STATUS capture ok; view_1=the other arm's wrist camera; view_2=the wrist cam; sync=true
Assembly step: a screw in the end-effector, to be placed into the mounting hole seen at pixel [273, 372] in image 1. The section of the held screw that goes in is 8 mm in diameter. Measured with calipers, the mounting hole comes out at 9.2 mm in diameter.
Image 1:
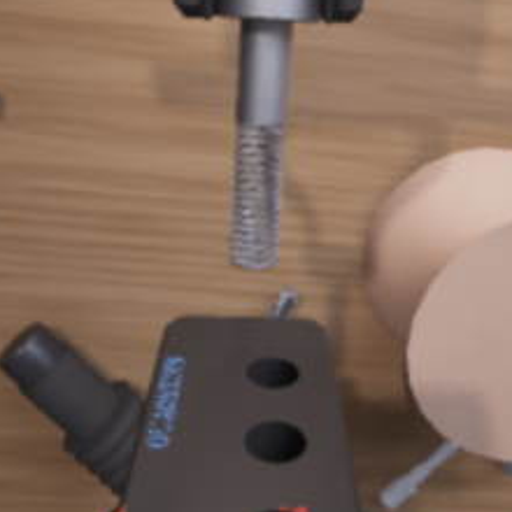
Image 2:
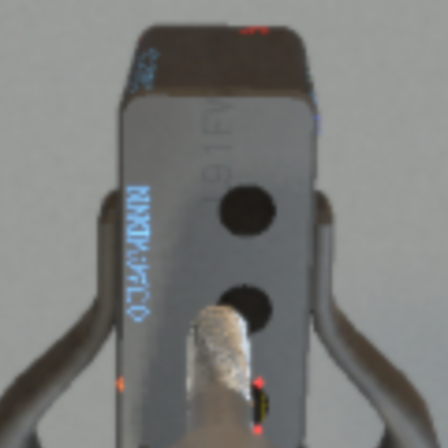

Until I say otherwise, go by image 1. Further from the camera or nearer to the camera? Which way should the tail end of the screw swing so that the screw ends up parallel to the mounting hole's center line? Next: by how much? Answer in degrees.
6 deg nearer
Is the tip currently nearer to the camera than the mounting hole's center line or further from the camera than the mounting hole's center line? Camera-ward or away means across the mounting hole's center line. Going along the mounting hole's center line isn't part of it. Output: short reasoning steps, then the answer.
Image 1: tip at (252, 261), mounting hole at (273, 372)
Image 2: tip at (217, 331), mounting hole at (247, 211)
Let g be the gap along the axis, d the offset away from image 1's camera, and s the offset to the right in image 1
s ≈ -4.0 mm
In image 1 it looks 16.0 mm out along the axis: 0.84 g + 0.55 d + 0.01 s = 16.0
In image 2 it looks 15.9 mm out along the axis: 0.45 g - 0.89 d + 0.07 s = 15.9
Solving: g = 23.3 mm, d = -6.4 mm
So: Nearer
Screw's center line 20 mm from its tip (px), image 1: (260, 131)
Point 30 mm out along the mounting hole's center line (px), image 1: (280, 207)
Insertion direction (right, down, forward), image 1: [-0.04, 0.96, 0.27]
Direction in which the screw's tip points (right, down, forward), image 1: [-0.06, 0.98, 0.16]
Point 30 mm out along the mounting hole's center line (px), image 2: (249, 316)
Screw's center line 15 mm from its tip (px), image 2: (219, 388)
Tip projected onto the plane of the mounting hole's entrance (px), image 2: (219, 247)
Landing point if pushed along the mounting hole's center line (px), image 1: (248, 394)
